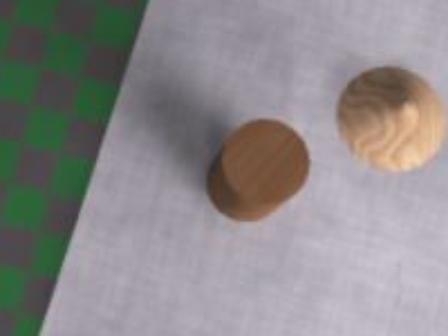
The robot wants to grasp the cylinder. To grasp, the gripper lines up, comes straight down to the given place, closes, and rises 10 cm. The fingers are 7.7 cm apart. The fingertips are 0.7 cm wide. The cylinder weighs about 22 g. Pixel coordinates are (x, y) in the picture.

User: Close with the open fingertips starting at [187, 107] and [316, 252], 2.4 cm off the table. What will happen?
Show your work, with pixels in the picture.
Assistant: Way in: clear.
The fingers overlap it by 1.6 cm from their tips.
Width at the pads: 3.3 cm
Once gripped, the pads press on it head-on.
Weight: about 22 g
Center of mass: [255, 172], 0.4 cm horizontally from the middle of where it's gripped
The pads can hold that.
Answer: It's held firmly, and lifts cleanly.
